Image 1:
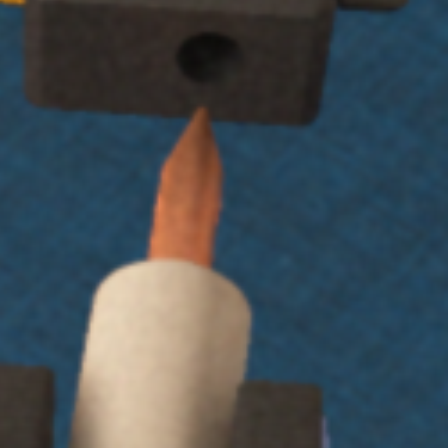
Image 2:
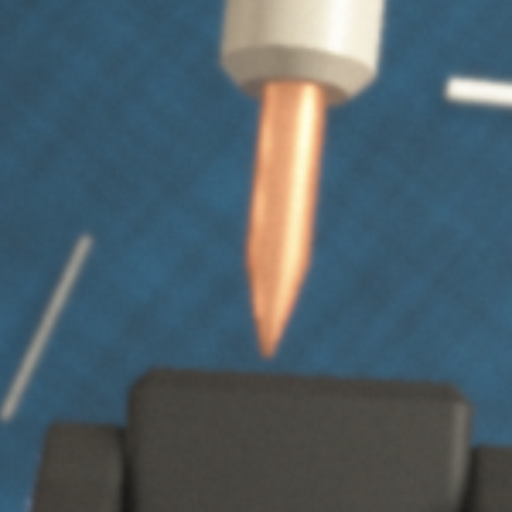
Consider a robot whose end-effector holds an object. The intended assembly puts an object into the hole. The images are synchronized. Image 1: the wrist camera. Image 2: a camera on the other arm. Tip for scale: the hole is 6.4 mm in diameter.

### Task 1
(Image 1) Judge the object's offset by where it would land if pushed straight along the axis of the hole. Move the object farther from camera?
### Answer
No
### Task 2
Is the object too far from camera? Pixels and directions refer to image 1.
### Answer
Yes
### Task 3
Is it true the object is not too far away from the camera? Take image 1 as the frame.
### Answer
No
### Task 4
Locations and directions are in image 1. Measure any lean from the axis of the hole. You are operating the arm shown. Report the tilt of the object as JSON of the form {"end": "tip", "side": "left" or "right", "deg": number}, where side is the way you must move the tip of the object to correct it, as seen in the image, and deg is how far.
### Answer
{"end": "tip", "side": "left", "deg": 3}
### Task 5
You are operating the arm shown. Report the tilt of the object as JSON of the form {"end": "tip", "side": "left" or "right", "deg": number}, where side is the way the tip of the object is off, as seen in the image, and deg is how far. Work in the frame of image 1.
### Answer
{"end": "tip", "side": "right", "deg": 3}
